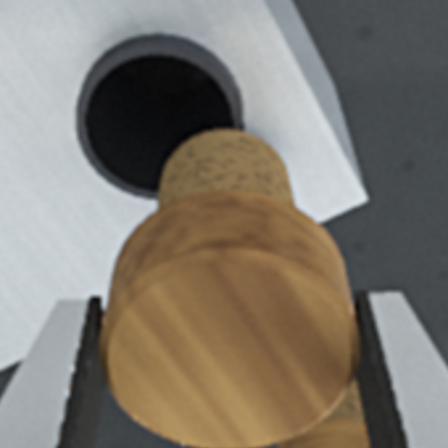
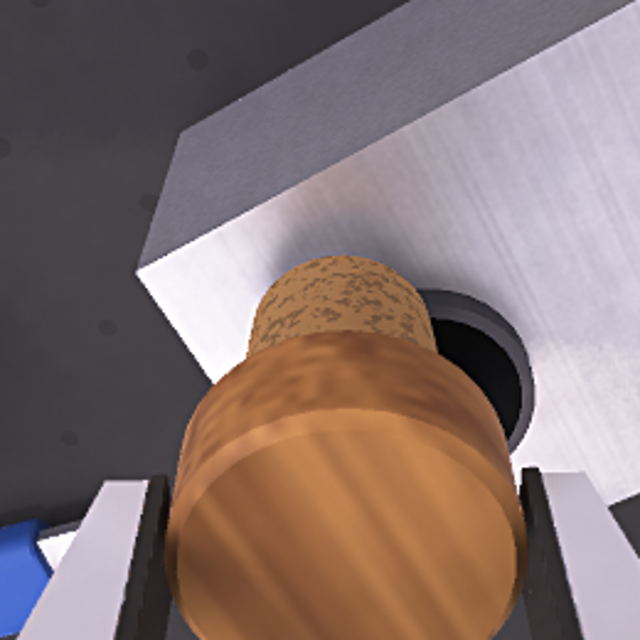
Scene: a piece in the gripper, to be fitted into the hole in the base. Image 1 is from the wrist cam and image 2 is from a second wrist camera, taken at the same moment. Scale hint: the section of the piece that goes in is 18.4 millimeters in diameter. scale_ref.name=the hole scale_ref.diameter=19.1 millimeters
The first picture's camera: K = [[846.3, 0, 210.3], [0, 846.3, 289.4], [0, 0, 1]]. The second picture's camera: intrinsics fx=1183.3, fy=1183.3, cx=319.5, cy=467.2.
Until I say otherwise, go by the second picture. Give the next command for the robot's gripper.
Move the piece 7.7 mm to the right and 9.0 mm further from the camera. Then guide it straight in.
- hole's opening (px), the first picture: [159, 126]
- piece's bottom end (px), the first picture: [225, 189]
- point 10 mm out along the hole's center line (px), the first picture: [155, 162]
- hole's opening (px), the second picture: [426, 404]
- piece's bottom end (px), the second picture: [341, 338]
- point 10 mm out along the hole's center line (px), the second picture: [433, 459]
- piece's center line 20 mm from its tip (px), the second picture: [343, 454]
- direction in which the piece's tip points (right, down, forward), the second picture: [0.01, -0.56, 0.83]
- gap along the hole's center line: 1.6 mm
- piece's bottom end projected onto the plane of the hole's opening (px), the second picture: [341, 330]
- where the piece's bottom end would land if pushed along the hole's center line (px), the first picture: [225, 183]
